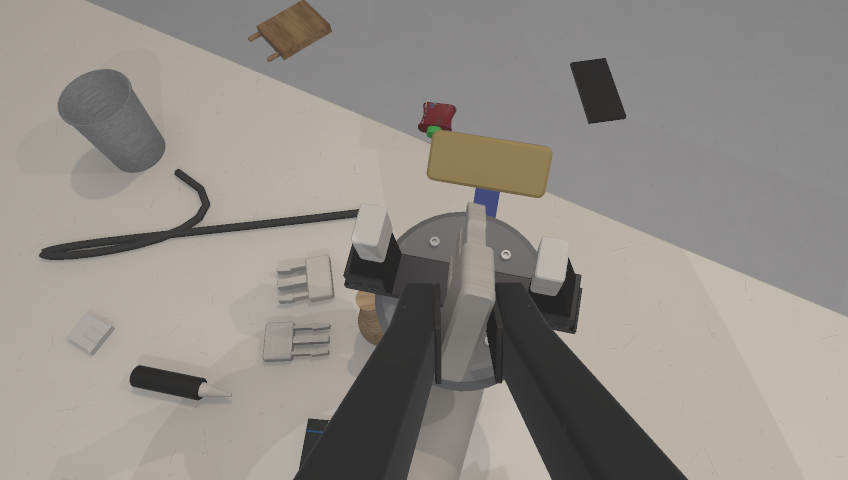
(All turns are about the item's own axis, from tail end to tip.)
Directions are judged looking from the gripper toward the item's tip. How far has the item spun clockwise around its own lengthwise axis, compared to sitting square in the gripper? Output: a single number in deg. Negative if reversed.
14.4
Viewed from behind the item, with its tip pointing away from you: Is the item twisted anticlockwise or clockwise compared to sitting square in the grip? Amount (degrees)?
clockwise, 14.4 degrees
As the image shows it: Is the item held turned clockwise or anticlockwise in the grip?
clockwise
